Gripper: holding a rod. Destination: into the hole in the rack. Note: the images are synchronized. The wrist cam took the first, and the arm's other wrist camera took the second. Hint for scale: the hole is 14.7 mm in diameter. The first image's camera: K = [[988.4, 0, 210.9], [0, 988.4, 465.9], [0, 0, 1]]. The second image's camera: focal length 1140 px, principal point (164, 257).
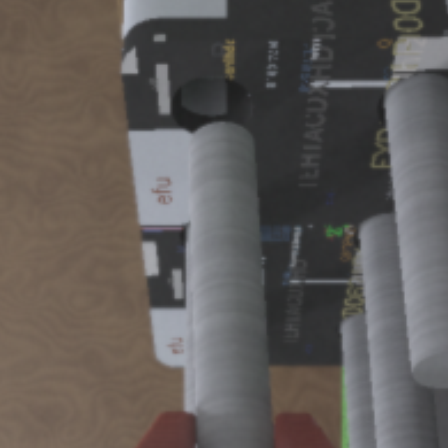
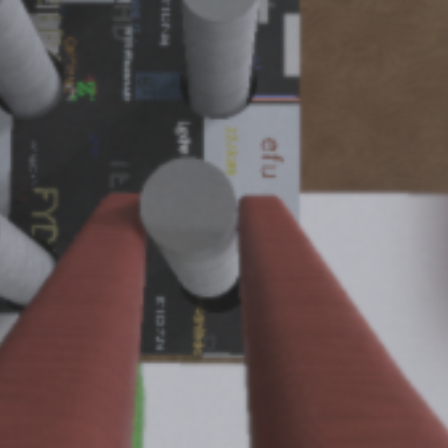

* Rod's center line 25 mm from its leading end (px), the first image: (226, 263)
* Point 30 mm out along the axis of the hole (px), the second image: (216, 255)
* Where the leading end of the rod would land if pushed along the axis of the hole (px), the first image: (220, 111)
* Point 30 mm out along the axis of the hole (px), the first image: (212, 245)
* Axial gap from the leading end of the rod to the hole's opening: 8 mm
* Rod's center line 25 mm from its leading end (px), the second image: (202, 248)
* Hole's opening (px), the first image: (212, 107)
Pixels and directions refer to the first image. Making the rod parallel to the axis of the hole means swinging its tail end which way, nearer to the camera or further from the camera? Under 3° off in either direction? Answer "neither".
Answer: neither
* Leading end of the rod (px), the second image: (207, 264)
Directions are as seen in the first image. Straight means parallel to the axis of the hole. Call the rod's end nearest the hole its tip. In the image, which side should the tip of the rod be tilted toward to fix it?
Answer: Right
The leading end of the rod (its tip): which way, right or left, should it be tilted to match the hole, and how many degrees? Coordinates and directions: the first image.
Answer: Right, 2°
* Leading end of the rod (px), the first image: (221, 146)
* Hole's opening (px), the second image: (216, 273)
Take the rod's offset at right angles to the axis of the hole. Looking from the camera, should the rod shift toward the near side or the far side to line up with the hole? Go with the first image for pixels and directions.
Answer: Near side
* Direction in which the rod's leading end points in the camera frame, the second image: [0.07, 0.11, 0.99]
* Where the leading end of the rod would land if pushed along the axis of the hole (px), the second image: (207, 269)
